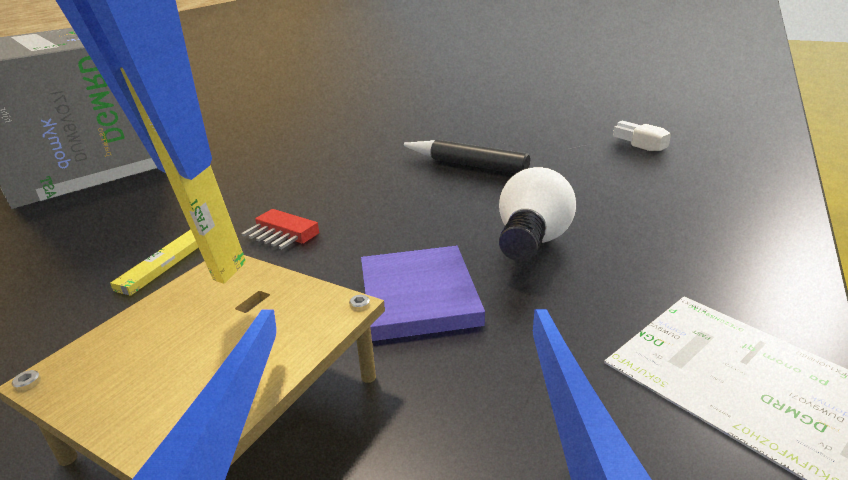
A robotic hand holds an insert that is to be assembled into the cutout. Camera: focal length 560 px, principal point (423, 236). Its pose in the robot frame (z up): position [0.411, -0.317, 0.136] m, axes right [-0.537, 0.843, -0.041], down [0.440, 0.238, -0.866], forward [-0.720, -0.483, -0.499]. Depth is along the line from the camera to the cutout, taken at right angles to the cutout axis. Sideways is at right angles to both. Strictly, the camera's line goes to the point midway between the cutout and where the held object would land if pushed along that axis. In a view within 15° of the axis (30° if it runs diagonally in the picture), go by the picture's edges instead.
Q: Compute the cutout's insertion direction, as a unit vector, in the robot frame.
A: [0.00, 0.00, -1.00]
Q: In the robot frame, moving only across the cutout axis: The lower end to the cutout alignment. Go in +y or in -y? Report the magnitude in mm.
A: -y, 0.3 mm
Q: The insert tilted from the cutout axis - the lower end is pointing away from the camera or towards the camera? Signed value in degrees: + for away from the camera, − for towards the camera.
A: 10
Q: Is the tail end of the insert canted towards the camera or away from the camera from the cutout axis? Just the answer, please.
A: towards
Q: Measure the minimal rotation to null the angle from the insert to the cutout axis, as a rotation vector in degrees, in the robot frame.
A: [5, -10, 0]
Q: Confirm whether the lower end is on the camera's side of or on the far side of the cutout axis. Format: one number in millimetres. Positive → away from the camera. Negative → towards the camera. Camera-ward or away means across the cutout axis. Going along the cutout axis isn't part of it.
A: -3.4
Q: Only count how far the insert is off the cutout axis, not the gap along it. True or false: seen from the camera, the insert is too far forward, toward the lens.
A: True
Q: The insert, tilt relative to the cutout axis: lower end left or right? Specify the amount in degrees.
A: right, 5°
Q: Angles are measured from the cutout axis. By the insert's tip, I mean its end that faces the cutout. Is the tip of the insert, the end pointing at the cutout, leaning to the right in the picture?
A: Yes
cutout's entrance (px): (252, 301)
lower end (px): (229, 270)
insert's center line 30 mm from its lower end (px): (197, 189)
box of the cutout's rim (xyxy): [233, 290, 271, 313]
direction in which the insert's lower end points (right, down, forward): [0.06, 0.75, 0.66]
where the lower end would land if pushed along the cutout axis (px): (240, 311)
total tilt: 11°
